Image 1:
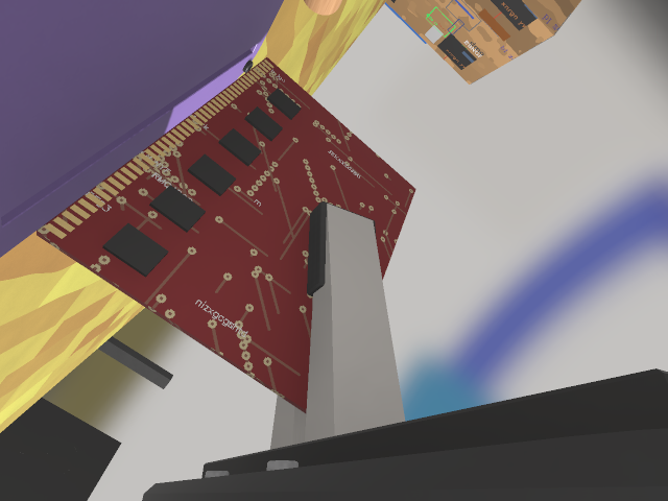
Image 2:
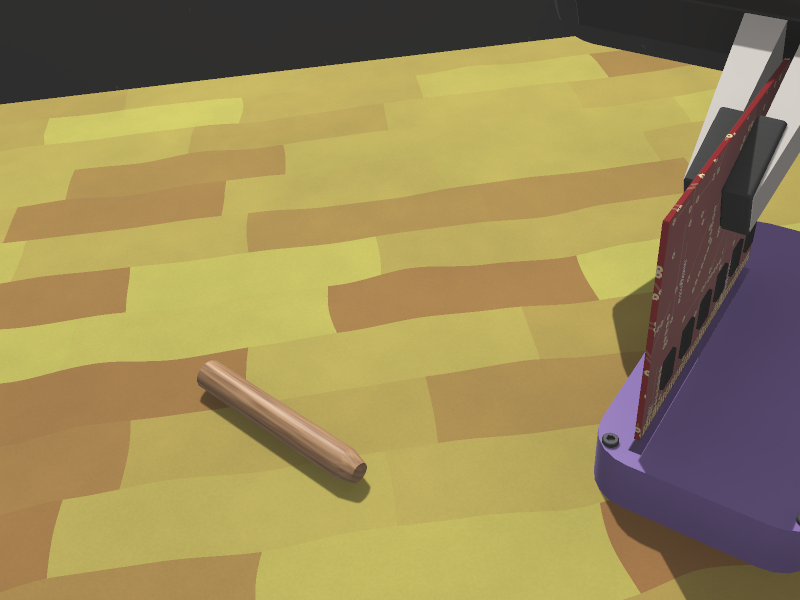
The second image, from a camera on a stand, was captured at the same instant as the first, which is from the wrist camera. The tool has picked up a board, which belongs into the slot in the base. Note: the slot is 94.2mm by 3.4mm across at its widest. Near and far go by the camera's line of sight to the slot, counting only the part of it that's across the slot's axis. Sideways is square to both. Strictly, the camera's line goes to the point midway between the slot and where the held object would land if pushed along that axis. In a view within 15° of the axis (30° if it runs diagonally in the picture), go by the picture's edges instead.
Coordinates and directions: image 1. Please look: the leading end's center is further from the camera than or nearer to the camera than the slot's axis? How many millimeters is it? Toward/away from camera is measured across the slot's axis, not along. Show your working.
Image 1: leading end at (184, 119), slot at (167, 108)
Image 2: leading end at (697, 339), slot at (696, 349)
Let g be the gap along the axis, d the offset away from image 1's camera, and s the offset downward in image 1
s ≈ -0.6 mm
In image 1 it looks 4.7 mm out along the axis: 0.96 g + 0.29 d = 4.7
In image 2 it looks -0.2 mm across the axis (right is positive): -0.86 d - 0.51 s = -0.2
Solving: g = 4.7 mm, d = 0.6 mm
=> 0.6 mm further
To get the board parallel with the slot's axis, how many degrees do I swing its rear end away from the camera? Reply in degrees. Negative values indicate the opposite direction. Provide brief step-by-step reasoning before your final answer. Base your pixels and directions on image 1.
Leading end at (184, 119)
50 mm back along its center line: (331, 237)
If it were straight, that would be at (332, 237)
The difference has a component of 0.2 px further from the camera
At about 0.63 px/mm, that's 0.2 / 0.63 = 0.3 mm
Its rear end leans asin(0.3 / 50) = 0° that way
=> 0
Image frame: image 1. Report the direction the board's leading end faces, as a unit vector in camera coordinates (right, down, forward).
[-0.77, -0.61, -0.21]
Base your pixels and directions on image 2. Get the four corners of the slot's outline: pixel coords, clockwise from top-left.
(739, 266), (749, 269), (641, 453), (629, 448)
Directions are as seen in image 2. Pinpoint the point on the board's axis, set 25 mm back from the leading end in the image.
(709, 272)
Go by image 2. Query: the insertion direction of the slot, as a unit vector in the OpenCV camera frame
[0.07, 0.78, 0.62]
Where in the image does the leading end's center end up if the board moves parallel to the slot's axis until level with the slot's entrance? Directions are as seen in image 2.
(695, 350)
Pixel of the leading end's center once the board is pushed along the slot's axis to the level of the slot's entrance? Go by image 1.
(169, 107)
